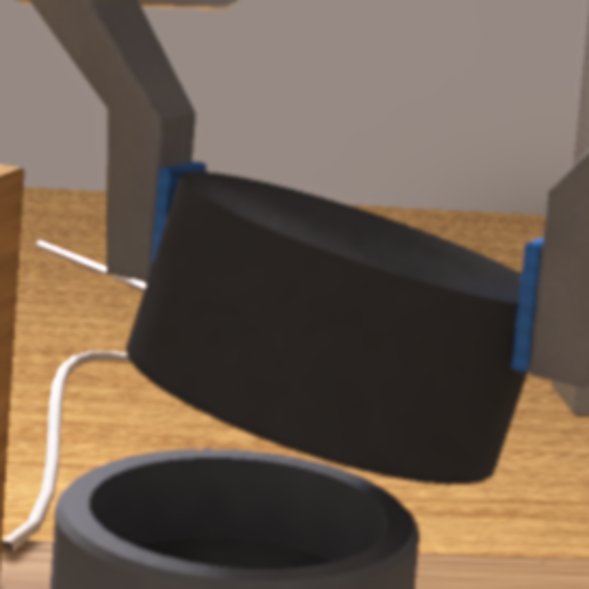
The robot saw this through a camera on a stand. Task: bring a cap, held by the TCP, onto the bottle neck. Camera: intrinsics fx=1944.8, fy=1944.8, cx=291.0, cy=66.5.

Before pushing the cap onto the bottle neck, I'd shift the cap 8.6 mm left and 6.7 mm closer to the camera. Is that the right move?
Not yet. Swing the cap's top 13° left and 5° closer to the camera, pivoting on its leading end. Then make that move, and guide it straight on.
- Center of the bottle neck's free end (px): (238, 509)
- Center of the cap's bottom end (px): (310, 406)
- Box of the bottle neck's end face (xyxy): [63, 448, 413, 580]
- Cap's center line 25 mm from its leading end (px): (366, 235)
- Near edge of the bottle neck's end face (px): (229, 579)
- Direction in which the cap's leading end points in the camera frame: [-0.31, 0.95, 0.06]
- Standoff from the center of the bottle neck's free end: 12.9 mm
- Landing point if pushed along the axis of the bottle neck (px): (302, 496)
